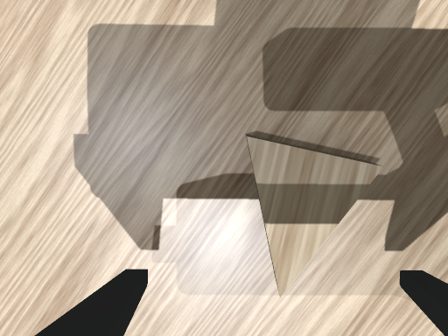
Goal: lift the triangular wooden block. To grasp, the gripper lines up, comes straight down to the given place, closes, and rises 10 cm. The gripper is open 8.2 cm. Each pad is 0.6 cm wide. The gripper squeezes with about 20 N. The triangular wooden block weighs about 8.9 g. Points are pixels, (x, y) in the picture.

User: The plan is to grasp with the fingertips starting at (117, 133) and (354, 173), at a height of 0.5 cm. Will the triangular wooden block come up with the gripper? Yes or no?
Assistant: No
